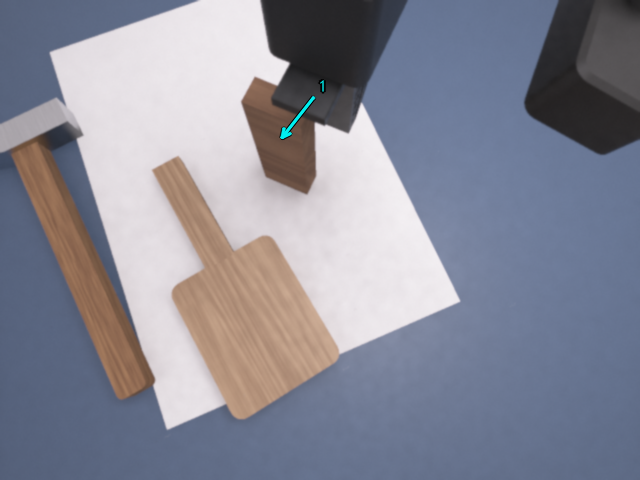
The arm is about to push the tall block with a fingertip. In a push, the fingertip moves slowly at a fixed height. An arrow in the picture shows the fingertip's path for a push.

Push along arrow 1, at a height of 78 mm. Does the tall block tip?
Yes
